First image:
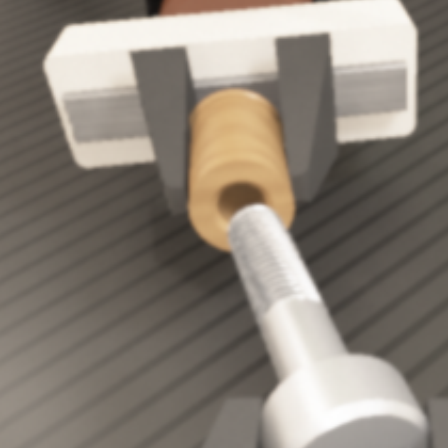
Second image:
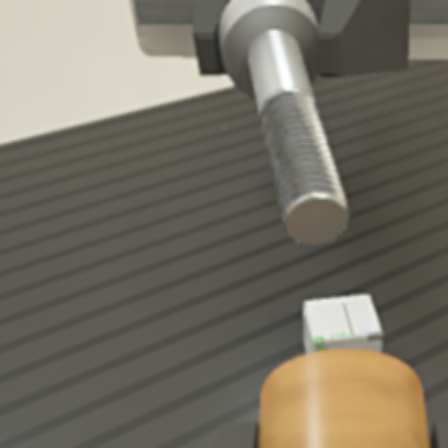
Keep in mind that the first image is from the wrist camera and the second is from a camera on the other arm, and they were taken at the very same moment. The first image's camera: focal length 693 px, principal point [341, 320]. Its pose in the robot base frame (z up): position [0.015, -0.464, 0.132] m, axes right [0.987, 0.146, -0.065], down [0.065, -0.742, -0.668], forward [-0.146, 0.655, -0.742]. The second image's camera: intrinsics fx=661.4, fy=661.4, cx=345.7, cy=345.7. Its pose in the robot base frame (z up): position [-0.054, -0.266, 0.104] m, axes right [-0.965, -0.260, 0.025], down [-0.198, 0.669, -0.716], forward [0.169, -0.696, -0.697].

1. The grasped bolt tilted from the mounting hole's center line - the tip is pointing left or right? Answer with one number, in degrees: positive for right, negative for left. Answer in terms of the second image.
9
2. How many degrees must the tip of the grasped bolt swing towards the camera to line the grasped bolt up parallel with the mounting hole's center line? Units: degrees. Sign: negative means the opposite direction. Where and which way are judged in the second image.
1
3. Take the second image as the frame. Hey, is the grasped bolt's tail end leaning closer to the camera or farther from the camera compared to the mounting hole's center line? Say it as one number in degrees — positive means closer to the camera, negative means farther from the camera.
1
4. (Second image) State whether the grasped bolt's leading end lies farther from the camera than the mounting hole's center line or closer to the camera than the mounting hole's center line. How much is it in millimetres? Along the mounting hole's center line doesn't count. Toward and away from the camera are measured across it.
closer, 11.4 mm
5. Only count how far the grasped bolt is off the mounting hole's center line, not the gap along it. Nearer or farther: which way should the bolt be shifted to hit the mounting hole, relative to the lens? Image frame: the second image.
Farther
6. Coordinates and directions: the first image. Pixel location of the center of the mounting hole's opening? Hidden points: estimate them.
[242, 208]
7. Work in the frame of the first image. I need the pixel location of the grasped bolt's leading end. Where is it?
[254, 230]
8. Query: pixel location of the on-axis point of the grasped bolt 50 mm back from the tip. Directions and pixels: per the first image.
[324, 391]
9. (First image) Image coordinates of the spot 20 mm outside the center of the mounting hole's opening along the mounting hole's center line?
[245, 253]
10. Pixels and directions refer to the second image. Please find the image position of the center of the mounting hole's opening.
[341, 397]
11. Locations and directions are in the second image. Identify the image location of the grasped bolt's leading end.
[317, 221]
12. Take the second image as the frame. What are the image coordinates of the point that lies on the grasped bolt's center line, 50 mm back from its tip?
[277, 68]
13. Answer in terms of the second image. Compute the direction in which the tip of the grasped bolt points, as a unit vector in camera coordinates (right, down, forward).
[0.20, 0.78, -0.59]
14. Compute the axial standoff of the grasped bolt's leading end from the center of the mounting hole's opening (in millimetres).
29.3 mm
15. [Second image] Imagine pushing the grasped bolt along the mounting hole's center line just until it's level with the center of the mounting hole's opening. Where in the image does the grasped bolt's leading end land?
[320, 355]
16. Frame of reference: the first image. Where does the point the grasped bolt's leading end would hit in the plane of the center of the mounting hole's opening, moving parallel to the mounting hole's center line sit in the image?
[248, 165]
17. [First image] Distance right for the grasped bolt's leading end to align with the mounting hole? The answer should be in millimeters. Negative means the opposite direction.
-2.4
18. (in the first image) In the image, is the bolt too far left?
No
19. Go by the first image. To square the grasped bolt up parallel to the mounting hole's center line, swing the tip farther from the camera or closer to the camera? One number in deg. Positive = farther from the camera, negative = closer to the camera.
-1
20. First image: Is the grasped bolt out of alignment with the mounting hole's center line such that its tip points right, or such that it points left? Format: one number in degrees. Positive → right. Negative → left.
-9
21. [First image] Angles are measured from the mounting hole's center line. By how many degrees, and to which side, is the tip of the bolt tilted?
9° to the left
